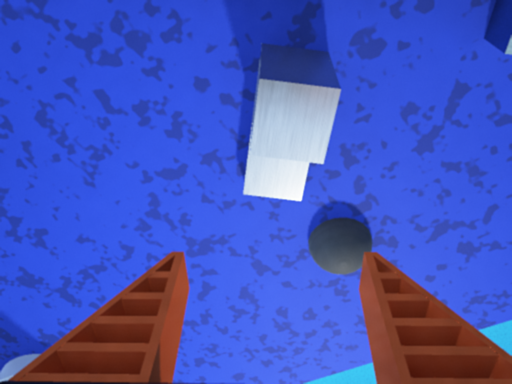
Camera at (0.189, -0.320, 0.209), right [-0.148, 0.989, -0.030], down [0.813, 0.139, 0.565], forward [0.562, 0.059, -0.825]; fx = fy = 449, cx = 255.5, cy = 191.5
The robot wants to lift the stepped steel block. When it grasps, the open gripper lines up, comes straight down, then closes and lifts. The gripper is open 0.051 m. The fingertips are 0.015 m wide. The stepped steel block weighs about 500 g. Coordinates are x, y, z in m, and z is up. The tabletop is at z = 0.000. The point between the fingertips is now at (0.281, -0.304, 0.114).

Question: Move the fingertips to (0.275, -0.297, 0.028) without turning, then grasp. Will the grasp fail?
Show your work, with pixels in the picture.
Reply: Open fingertips: (231, 126) and (346, 125)
Their height above the table: 0.028 m
Way in: clear.
The fingers overlap it by 0.018 m from their tips.
Width at the pads: 0.033 m
Once gripped, the pads press on it head-on.
Weight: about 500 g
Center of mass: (287, 117), 0.002 m horizontally from the middle of where it's gripped
The pads can hold that.
Answer: No.
